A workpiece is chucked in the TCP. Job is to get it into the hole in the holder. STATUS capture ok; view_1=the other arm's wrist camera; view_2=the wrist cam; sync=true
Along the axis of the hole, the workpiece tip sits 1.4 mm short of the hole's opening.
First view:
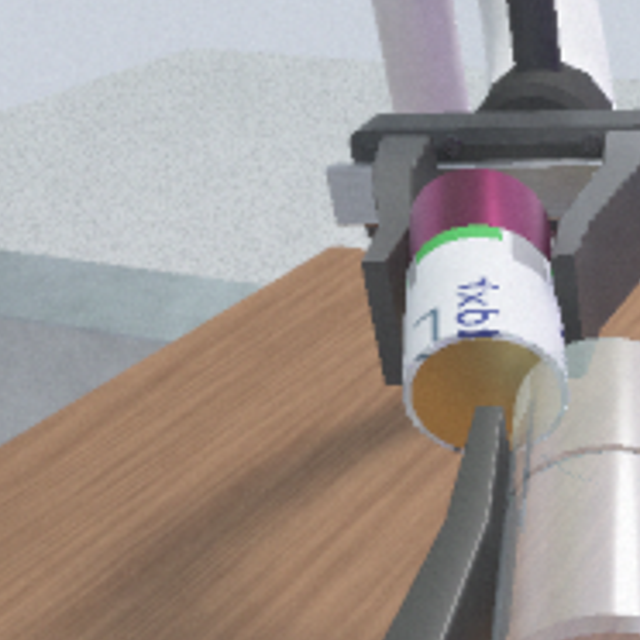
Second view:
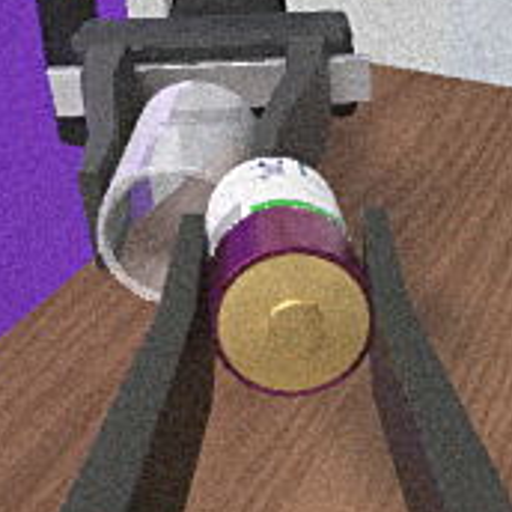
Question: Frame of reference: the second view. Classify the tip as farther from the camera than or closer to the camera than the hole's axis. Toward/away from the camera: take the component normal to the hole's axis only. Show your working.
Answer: The second view: tip at (273, 220), hole at (176, 239)
The first view: tip at (487, 398), hole at (612, 417)
Let g be the gap along the axis, d the offset away from the second view's camera, and s the offset to the right in the second view
s ≈ 18.2 mm
In the second view it looks -8.5 mm out along the axis: 0.42 g + 0.9 d - 0.09 s = -8.5
In the first view it looks 2.7 mm out along the axis: 0.59 g - 0.77 d - 0.24 s = 2.7
Solving: g = 1.3 mm, d = -8.2 mm
Answer: Closer

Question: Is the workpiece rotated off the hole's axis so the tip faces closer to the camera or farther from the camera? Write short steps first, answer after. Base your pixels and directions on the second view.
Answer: Tip at (273, 220)
50 mm back along its center line: (294, 325)
If it were straight, that would be at (268, 346)
The difference has a component of 23.8 px closer to the camera
At about 5.57 px/mm, that's 23.8 / 5.57 = 4.3 mm
Its rear end leans asin(4.3 / 50) = 5° that way, so its tip points farther from the camera
Answer: Farther

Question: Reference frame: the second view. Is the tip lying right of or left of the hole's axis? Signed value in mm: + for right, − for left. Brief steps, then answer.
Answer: Tip at (273, 220), hole at (176, 239)
Gap along the axis ≈ 1.4 mm
Pushed straight in, it lands at (273, 217)
Its miss has a component of 92.8 px right
Scale that way ≈ 5.1 px/mm
Offset = 92.8 / 5.1 = 18.2 mm
Answer: 18.2

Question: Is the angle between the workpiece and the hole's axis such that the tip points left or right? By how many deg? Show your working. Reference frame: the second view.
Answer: Tip at (273, 220)
50 mm back along its center line: (294, 325)
If it were straight, that would be at (268, 346)
The difference has a component of 22.4 px right
At about 6.46 px/mm, that's 22.4 / 6.46 = 3.5 mm
Its rear end leans asin(3.5 / 50) = 4° that way, so its tip points left
Answer: Left, 4°
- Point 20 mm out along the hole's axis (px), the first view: (612, 349)
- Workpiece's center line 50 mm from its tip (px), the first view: (481, 230)
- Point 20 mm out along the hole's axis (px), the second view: (165, 284)
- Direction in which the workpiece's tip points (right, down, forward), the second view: [-0.21, -0.44, 0.87]
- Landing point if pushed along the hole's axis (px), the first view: (486, 403)
